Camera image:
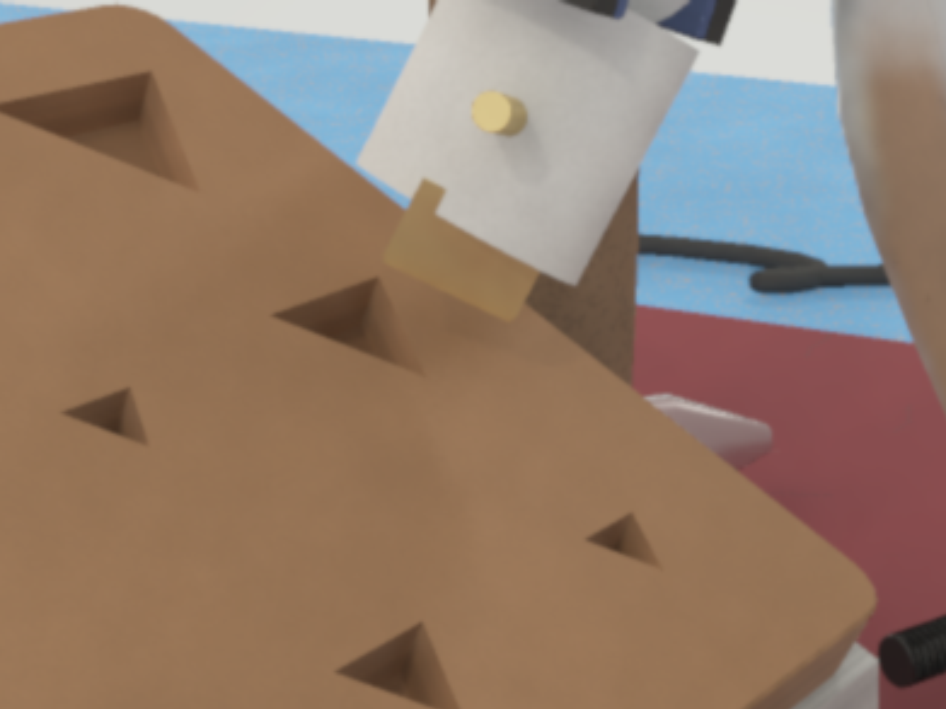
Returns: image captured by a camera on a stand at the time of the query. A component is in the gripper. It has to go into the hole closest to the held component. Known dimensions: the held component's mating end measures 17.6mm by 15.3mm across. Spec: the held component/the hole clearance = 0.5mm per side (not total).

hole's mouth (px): (358,322)
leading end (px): (436,281)
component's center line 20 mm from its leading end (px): (516,127)
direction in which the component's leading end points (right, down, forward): [-0.48, 0.85, 0.20]
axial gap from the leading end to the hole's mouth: 8.7 mm
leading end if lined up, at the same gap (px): (380,263)
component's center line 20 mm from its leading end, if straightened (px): (491,137)
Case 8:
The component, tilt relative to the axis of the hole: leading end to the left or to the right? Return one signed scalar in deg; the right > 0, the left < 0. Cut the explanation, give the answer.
-7
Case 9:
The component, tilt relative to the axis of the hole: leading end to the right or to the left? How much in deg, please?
7 degrees left
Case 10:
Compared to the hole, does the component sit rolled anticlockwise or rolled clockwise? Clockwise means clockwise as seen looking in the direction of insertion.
anticlockwise
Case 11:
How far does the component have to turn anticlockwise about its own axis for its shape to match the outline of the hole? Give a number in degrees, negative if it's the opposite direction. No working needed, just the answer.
-17
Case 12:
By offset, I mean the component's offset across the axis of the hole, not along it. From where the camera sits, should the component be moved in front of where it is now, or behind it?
in front
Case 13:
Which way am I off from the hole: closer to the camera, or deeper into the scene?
Deeper into the scene.
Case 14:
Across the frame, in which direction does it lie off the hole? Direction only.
right
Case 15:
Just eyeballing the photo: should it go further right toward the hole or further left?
It should go further left.
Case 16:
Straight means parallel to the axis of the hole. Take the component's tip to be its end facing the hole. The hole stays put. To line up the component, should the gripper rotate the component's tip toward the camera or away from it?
Rotate the tip 24° away from the camera.
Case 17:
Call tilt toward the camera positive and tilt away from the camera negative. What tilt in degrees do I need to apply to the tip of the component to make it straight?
-24°
